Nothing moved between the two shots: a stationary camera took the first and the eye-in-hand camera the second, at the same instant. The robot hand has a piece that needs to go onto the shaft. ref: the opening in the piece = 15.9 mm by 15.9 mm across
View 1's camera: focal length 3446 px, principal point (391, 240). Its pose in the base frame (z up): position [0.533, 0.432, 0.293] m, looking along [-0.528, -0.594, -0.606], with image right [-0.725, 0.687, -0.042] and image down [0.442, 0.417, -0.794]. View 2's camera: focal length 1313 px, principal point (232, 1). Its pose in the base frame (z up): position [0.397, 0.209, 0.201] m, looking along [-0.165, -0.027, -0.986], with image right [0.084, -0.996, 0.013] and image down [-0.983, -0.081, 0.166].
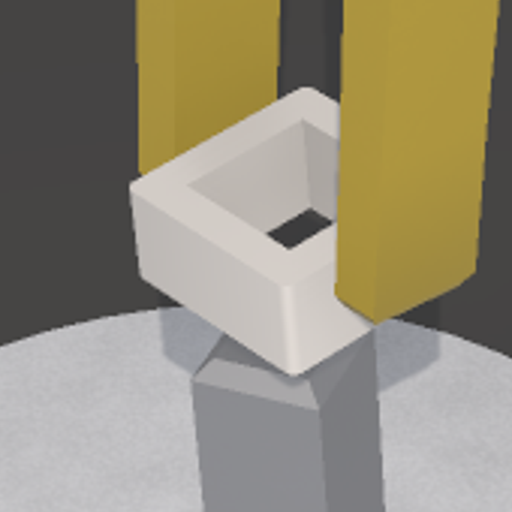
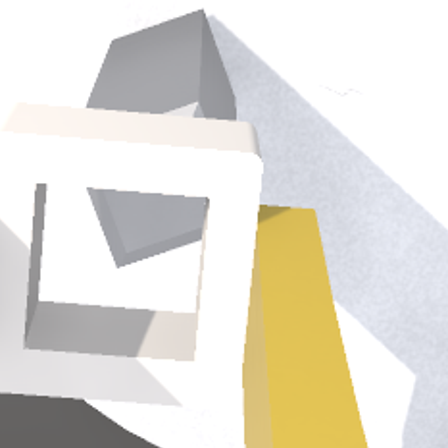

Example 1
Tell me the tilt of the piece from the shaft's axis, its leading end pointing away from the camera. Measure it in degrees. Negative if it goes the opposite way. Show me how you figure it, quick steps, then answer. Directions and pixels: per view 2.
If it were straight, the piece would be seen about 20° from end-on
It's seen about 19° from end-on
Its tail end leans 20 - 19 = 1° towards the camera, so its leading end points away from the camera
Answer: 1
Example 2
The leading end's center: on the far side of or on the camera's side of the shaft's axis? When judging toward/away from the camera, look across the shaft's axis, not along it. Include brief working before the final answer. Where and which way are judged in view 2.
View 2: leading end at (123, 231), shaft at (156, 191)
View 1: leading end at (304, 272), shaft at (281, 338)
Let g be the gap along the axis, d the offset away from view 2's camera, and s the offset to the right in view 2
s ≈ -2.7 mm
In view 2 it looks 4.4 mm out along the axis: 0.31 g + 0.95 d + 0.03 s = 4.4
In view 1 it looks 6.6 mm out along the axis: 0.78 g + 0.35 d + 0.52 s = 6.6
Solving: g = 9.5 mm, d = 1.6 mm
Answer: far side
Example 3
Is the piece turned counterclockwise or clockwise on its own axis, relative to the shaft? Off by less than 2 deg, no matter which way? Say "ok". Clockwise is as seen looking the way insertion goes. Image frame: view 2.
clockwise
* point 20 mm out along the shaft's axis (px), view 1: (269, 186)
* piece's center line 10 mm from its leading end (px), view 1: (297, 194)
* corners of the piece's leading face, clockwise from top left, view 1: (135, 275), (313, 172), (473, 269), (293, 380)
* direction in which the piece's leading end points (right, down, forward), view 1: [0.05, 0.80, 0.60]
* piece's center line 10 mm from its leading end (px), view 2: (117, 267)
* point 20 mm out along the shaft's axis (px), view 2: (147, 258)
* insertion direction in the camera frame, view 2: [-0.01, -0.17, 0.99]
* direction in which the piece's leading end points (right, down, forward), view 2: [-0.03, -0.16, 0.99]
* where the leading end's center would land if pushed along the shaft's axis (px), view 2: (129, 201)
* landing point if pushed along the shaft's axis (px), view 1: (309, 344)
